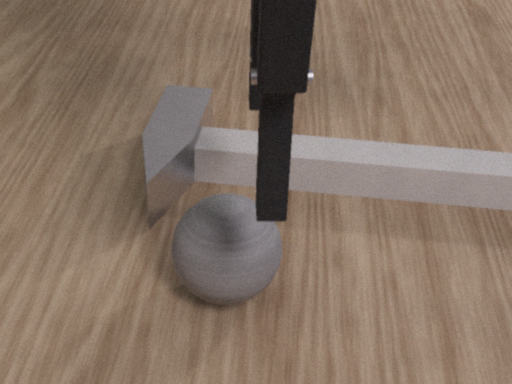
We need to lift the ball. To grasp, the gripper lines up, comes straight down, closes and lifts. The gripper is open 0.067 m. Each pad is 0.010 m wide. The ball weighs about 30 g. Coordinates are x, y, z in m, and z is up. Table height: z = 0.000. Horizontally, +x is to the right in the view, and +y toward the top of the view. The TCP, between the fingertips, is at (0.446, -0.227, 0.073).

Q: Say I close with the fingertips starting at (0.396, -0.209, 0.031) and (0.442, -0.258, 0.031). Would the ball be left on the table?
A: Yes
